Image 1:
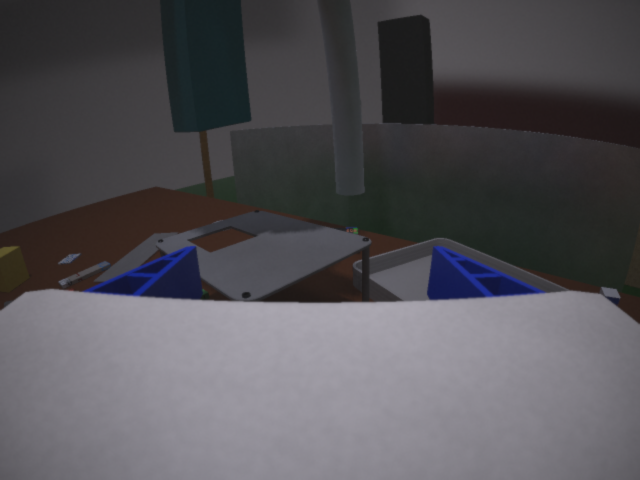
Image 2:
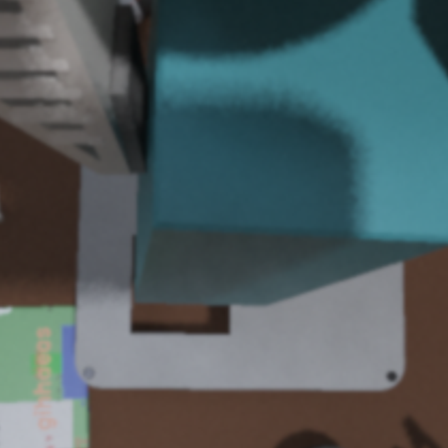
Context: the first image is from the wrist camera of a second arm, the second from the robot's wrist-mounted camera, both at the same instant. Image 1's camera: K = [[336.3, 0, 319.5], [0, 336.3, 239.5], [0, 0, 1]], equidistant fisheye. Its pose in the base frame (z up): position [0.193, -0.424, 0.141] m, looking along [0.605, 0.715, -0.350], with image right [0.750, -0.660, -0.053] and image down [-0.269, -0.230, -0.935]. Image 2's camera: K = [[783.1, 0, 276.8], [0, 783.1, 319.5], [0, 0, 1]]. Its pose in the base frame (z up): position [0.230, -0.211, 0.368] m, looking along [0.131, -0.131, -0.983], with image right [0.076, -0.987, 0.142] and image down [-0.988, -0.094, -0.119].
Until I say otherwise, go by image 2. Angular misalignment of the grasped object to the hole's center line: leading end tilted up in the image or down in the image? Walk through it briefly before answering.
Leading end at [202, 239]
50 mm back along its center line: [224, 208]
If it were straight, that would be at [212, 191]
The difference has a component of 16.2 px down in the image
At about 4.24 px/mm, that's 16.2 / 4.24 = 3.8 mm
Its tail end leans asin(3.8 / 50) = 4° that way, so its leading end points up in the image
Answer: Up

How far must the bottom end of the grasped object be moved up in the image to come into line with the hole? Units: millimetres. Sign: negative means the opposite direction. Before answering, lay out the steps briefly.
Leading end at [202, 239], hole at [181, 285]
Gap along the axis ≈ 77.3 mm
Pushed straight in, it lands at [192, 283]
Its miss has a component of 2.2 px up in the image
Scale that way ≈ 2.54 px/mm
Offset = 2.2 / 2.54 = 0.9 mm
Answer: -0.9

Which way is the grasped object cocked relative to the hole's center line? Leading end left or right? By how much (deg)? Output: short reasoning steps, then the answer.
Leading end at [202, 239]
50 mm back along its center line: [224, 208]
If it were straight, that would be at [212, 191]
The difference has a component of 11.8 px right
At about 4.36 px/mm, that's 11.8 / 4.36 = 2.7 mm
Its tail end leans asin(2.7 / 50) = 3° that way, so its leading end points left
Answer: Left, 3 deg

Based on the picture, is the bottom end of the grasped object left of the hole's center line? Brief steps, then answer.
Leading end at [202, 239], hole at [181, 285]
Gap along the axis ≈ 77.3 mm
Pushed straight in, it lands at [192, 283]
Its miss has a component of 11.2 px right
Scale that way ≈ 2.59 px/mm
Offset = 11.2 / 2.59 = 4.3 mm
Answer: No
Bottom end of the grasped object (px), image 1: [211, 126]
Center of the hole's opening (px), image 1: [221, 237]
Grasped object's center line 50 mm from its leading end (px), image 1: [202, 51]
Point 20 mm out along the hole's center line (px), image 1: [217, 210]
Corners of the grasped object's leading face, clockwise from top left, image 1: [175, 132], [221, 122], [250, 121], [198, 132]
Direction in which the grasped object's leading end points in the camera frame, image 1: [0.07, 0.90, 0.44]
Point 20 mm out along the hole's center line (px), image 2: [182, 276]
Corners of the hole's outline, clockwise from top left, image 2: [132, 235], [231, 238], [230, 335], [130, 333]
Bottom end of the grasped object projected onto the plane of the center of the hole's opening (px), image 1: [225, 238]

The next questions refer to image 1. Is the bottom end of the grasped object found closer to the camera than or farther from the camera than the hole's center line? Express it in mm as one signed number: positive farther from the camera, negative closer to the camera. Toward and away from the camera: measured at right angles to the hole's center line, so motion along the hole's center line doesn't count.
-3.4

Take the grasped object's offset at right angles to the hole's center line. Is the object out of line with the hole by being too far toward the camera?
Yes
